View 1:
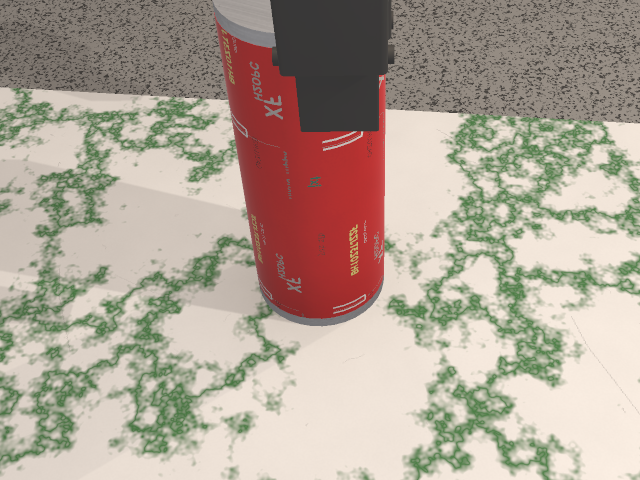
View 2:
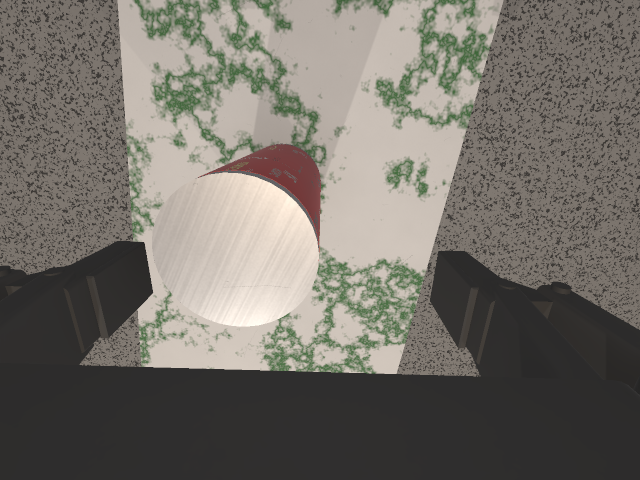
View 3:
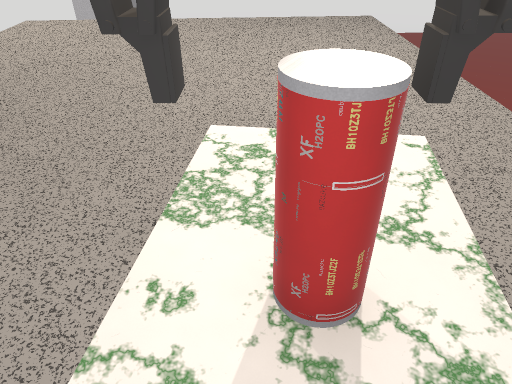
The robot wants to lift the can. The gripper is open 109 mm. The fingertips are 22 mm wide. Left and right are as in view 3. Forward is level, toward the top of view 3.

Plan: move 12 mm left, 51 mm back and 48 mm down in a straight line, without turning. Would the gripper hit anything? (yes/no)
no
